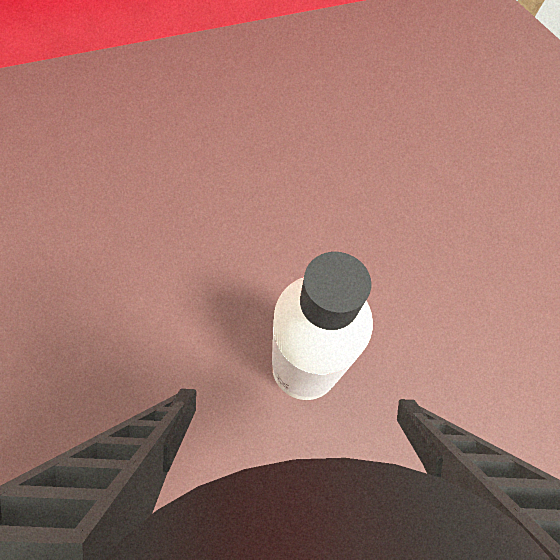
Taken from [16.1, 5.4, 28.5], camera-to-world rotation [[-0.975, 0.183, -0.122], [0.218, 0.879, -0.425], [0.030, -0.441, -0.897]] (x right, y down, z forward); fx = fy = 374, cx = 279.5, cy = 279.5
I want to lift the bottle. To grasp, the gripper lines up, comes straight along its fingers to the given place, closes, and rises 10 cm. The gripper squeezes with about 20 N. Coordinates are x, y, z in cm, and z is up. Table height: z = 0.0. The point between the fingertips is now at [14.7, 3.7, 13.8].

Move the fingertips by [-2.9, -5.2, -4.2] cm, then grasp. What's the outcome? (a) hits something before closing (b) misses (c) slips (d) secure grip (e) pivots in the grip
d

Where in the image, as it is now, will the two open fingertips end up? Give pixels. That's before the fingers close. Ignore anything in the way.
[251, 304] and [390, 310]

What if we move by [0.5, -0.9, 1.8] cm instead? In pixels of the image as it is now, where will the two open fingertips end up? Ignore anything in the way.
[168, 368] and [389, 378]

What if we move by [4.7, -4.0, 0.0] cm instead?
[68, 325] and [254, 334]

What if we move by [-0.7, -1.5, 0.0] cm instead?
[210, 356] and [401, 366]

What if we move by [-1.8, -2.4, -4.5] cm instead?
[241, 359] and [386, 366]
